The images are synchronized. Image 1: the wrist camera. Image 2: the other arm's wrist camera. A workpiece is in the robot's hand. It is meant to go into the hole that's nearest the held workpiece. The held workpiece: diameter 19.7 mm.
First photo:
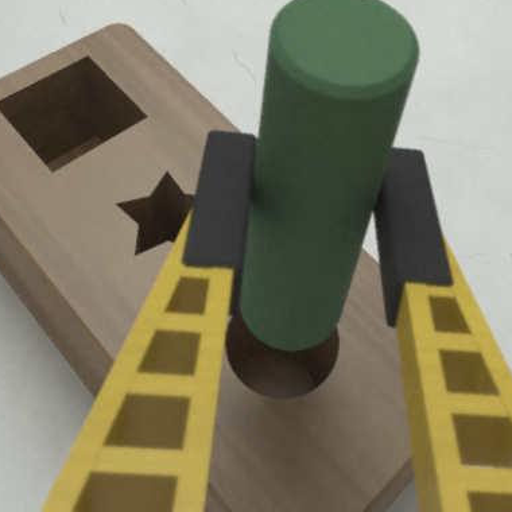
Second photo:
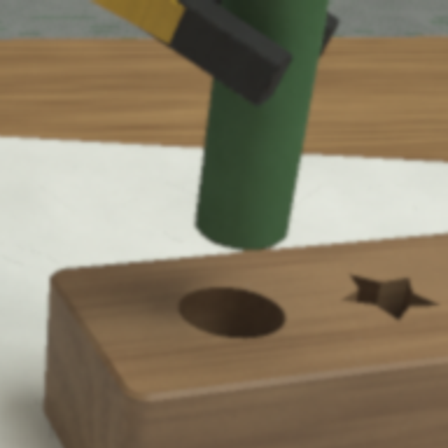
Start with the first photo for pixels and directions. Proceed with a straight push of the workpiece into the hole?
Yes. It's lined up and straight, so push it straight in.
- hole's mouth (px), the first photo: (282, 340)
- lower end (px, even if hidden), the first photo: (291, 302)
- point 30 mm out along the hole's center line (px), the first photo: (297, 267)
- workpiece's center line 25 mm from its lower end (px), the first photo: (305, 233)
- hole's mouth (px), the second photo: (231, 311)
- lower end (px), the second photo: (240, 232)
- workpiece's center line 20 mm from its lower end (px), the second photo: (254, 138)
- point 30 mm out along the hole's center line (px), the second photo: (252, 179)
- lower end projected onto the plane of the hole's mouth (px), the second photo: (228, 311)
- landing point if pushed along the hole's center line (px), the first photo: (282, 344)
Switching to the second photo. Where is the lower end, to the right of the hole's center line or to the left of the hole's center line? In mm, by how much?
0.8 mm left
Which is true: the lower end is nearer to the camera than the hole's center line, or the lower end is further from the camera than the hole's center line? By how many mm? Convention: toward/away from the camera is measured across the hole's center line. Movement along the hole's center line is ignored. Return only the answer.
0.2 mm further
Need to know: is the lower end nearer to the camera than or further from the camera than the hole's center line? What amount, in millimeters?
0.2 mm further
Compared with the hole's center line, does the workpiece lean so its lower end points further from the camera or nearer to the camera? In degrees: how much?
0°
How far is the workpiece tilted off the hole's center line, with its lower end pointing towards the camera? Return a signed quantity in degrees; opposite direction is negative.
0
